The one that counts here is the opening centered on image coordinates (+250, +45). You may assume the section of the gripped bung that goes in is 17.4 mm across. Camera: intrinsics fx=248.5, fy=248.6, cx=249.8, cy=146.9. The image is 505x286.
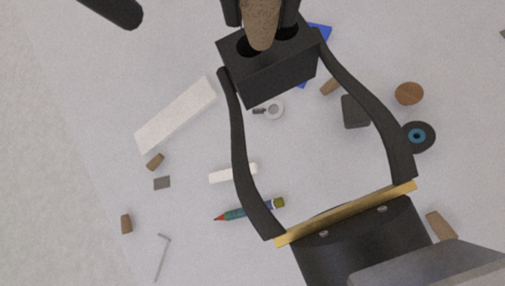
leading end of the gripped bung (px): (260, 38)
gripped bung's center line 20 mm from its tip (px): (260, 18)
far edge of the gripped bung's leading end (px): (258, 27)
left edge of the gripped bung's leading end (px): (248, 41)
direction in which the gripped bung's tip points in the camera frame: [0.05, 0.07, 1.00]
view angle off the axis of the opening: 41°
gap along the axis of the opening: 11.6 mm
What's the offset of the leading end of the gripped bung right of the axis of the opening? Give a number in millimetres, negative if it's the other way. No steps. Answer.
6.9
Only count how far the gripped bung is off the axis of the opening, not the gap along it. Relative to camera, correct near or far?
Far
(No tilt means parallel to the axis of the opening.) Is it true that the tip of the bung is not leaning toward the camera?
Yes
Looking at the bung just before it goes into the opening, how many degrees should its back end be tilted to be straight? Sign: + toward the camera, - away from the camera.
-14°
